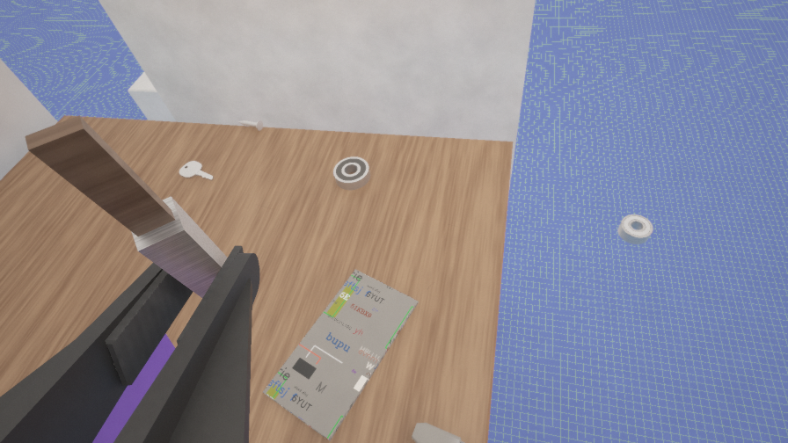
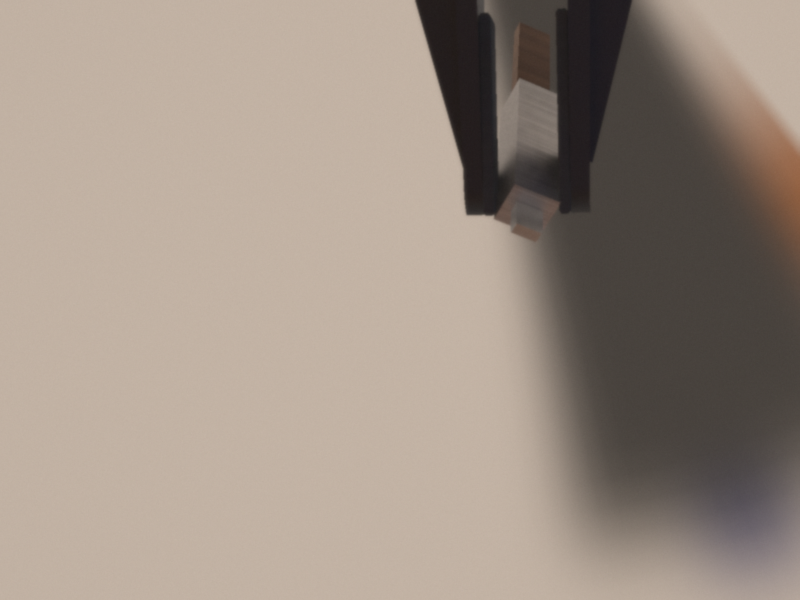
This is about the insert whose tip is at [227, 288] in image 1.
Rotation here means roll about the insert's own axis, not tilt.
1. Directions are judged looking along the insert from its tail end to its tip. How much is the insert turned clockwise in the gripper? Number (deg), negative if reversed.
-29
